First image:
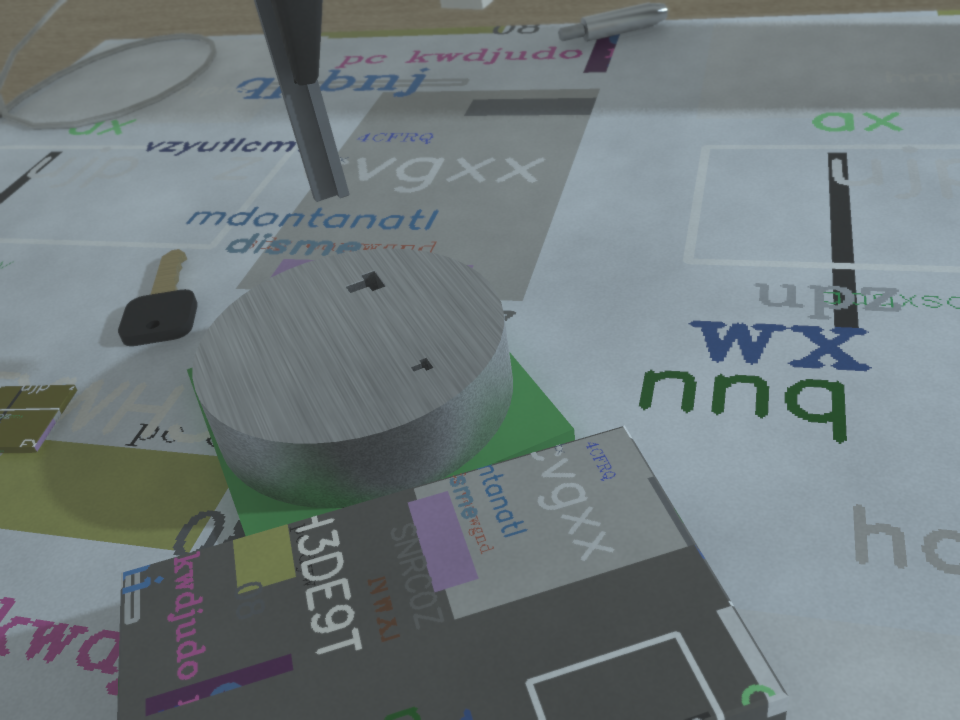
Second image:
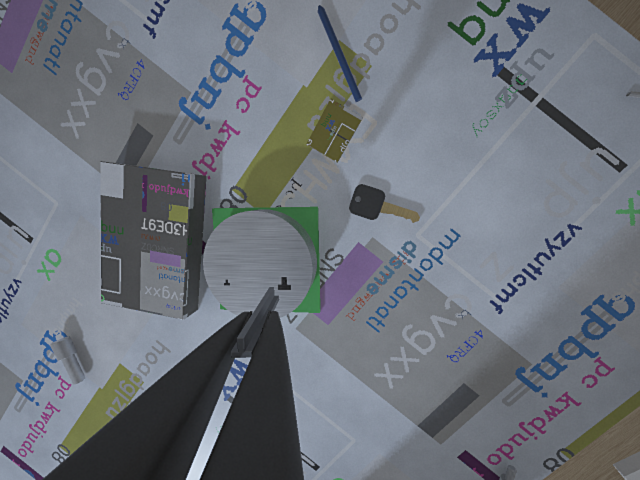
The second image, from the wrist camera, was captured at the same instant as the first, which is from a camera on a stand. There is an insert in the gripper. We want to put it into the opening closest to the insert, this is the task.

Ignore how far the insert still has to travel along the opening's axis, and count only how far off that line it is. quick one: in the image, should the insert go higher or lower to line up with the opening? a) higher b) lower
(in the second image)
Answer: b
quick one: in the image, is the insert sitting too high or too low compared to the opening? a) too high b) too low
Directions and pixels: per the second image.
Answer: a
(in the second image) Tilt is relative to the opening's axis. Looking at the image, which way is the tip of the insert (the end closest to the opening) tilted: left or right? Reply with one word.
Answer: left
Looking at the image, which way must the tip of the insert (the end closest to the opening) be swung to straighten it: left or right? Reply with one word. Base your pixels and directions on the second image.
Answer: right
